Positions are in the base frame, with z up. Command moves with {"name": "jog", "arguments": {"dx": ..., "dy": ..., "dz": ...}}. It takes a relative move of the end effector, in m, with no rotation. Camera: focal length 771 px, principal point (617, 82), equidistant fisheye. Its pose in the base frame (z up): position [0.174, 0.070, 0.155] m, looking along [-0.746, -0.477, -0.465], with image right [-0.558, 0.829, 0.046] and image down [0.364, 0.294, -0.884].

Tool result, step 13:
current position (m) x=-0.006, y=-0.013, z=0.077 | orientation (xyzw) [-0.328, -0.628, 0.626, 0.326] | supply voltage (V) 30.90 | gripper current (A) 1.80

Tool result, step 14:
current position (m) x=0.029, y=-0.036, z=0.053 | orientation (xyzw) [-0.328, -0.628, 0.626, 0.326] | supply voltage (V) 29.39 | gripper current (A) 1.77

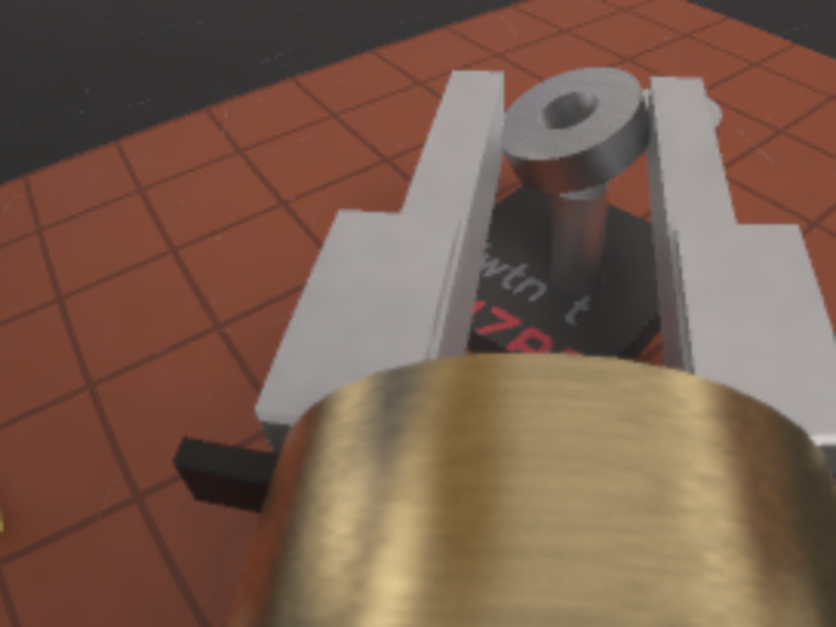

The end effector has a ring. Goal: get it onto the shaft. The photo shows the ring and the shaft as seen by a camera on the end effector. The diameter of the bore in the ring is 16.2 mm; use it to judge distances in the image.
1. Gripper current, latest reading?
1.77 A
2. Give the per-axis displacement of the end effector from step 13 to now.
x=0.035, y=-0.023, z=-0.024
